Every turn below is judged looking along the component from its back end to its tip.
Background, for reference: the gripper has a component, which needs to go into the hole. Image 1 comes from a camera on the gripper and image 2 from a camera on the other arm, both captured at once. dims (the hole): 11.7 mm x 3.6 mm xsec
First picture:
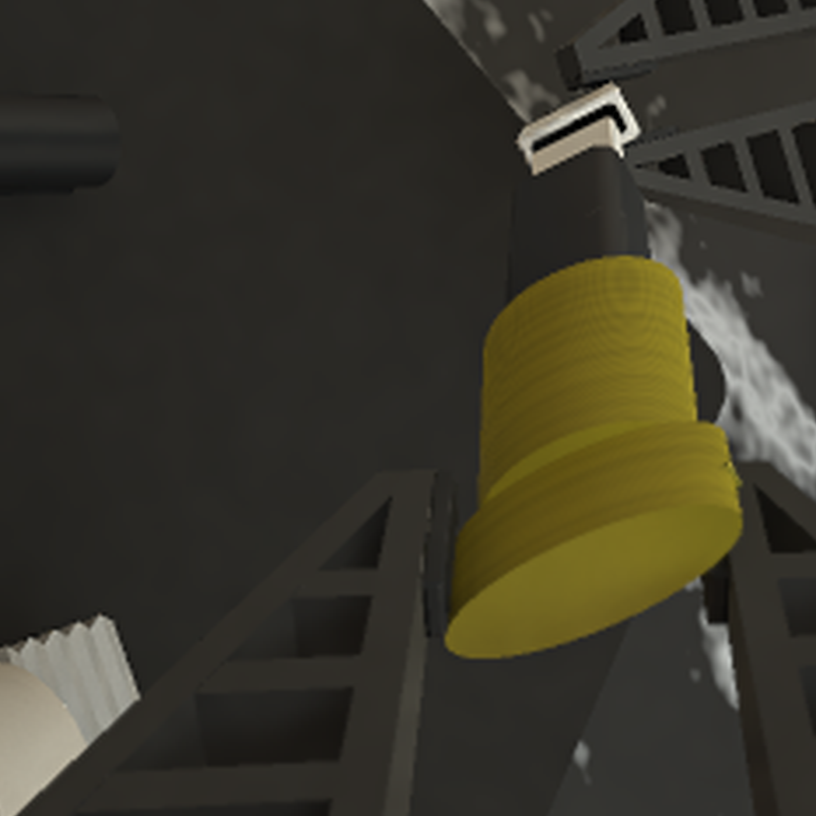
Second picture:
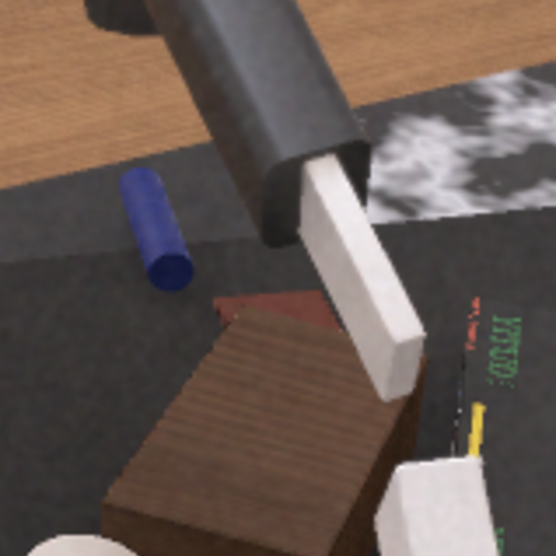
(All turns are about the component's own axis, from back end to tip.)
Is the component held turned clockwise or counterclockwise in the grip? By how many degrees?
Counterclockwise, 27 degrees
